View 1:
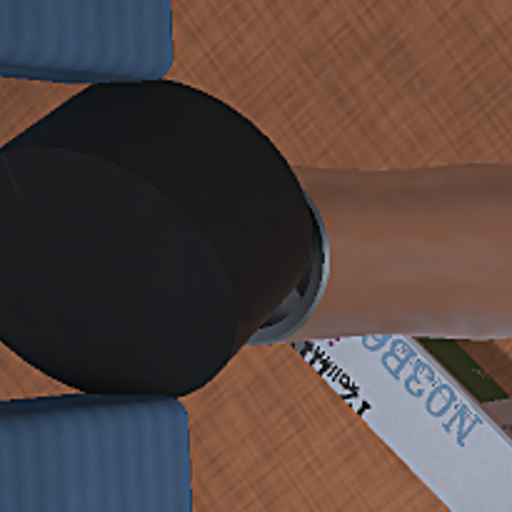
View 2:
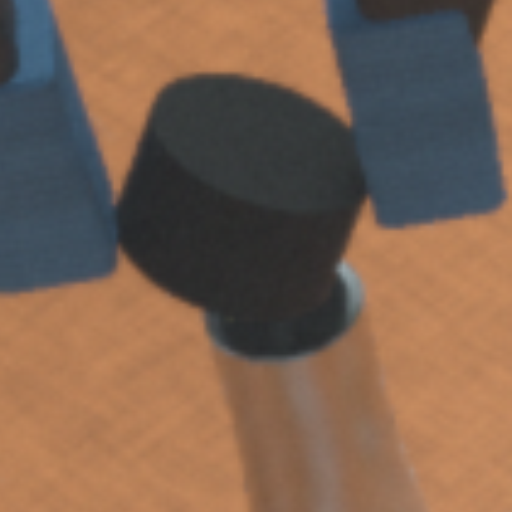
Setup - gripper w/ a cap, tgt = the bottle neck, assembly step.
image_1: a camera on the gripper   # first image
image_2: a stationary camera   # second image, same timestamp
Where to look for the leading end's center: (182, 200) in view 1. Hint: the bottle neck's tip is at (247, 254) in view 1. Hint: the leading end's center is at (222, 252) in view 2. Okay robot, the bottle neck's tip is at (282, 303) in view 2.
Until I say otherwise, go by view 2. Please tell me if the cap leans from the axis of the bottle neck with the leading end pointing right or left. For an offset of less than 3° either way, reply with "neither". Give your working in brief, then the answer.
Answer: Leading end at (222, 252)
10 mm back along its center line: (258, 154)
If it were straight, that would be at (197, 161)
The difference has a component of 60.9 px right
At about 12.59 px/mm, that's 60.9 / 12.59 = 4.8 mm
Its rear end leans asin(4.8 / 10) = 29° that way, so its leading end points left
Answer: Left

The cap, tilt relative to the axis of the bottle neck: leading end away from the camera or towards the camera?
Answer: Towards
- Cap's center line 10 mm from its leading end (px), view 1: (103, 271)
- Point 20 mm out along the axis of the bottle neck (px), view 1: (28, 257)
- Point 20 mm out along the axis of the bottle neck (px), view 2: (237, 124)
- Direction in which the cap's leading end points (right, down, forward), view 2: [-0.36, 0.77, 0.52]
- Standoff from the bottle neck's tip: 6.7 mm
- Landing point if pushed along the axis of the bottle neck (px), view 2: (237, 309)
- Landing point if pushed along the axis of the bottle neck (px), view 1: (247, 203)

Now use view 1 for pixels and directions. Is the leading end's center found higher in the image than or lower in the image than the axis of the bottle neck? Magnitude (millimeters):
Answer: Higher, 3.8 mm

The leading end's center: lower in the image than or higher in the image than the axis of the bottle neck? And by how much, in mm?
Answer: Higher, 3.8 mm
